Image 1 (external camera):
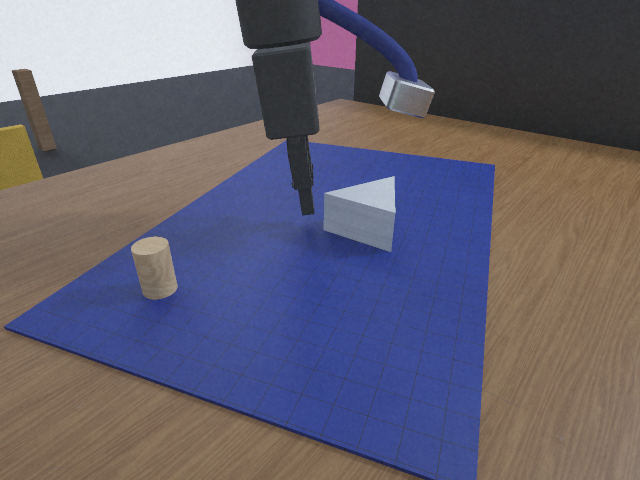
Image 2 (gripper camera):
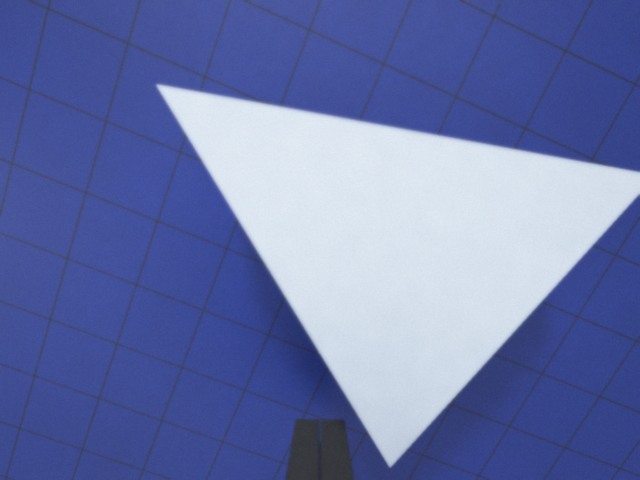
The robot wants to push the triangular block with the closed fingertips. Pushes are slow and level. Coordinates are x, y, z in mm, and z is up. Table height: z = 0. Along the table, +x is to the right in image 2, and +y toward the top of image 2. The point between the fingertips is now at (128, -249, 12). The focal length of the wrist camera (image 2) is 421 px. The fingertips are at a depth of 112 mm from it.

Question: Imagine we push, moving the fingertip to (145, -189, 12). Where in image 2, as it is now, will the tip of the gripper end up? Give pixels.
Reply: (390, 211)

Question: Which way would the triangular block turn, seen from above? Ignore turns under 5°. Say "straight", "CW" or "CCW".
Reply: CCW
